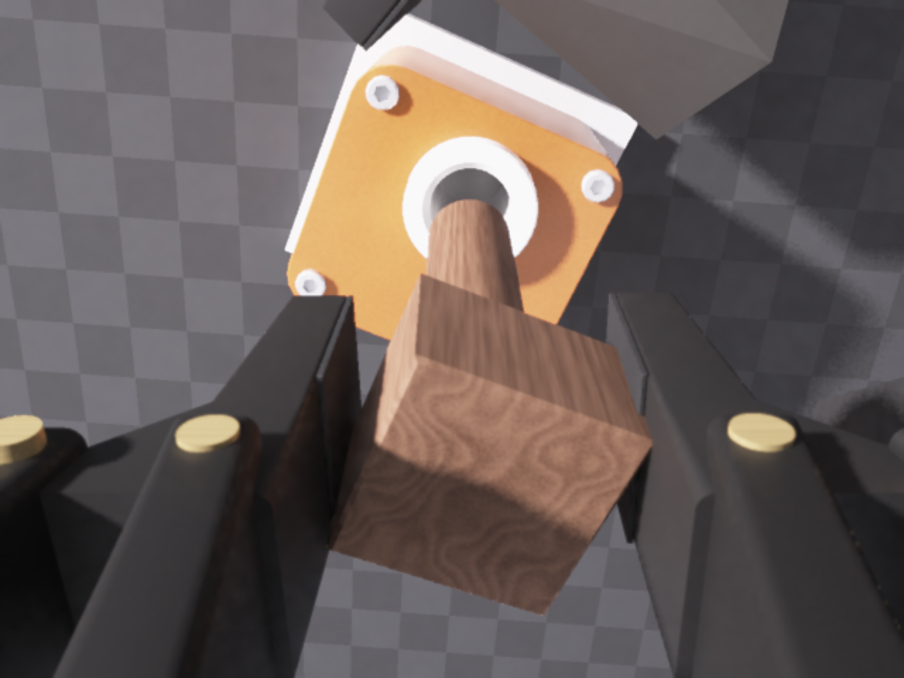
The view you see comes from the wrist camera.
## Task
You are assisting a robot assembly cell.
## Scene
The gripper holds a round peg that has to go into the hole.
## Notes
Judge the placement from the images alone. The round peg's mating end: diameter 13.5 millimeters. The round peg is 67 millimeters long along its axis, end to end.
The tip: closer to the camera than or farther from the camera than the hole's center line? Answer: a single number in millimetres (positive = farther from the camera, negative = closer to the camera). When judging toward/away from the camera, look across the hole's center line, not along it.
-0.1
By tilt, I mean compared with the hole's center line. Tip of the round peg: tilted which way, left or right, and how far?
2.0° to the left
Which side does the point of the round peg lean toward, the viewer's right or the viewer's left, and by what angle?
The viewer's left, 2.0°
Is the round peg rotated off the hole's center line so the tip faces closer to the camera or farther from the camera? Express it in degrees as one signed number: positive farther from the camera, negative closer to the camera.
-3.6
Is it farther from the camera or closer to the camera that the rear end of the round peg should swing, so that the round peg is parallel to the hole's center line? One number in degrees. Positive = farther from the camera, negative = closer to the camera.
-3.6
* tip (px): (469, 239)
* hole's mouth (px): (470, 210)
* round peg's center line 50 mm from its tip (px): (479, 402)
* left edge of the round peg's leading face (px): (428, 238)
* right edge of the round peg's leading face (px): (510, 239)
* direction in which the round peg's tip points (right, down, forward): [0.00, -0.47, 0.88]
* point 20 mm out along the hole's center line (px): (469, 244)
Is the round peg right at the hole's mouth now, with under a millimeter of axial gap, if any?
no
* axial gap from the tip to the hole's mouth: 17.5 mm
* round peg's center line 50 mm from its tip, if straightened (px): (464, 377)
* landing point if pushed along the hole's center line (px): (470, 210)
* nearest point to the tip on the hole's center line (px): (469, 239)
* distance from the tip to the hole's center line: 0.1 mm
